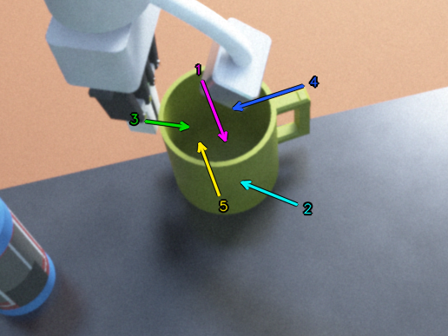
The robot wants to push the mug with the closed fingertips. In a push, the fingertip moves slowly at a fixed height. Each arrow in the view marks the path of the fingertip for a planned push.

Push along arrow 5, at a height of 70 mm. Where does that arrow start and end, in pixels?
From (219, 195) to (199, 143)

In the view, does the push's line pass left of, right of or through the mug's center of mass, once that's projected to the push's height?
Left of it

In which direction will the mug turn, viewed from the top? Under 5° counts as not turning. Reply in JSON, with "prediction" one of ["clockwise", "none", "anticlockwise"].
{"prediction": "clockwise"}
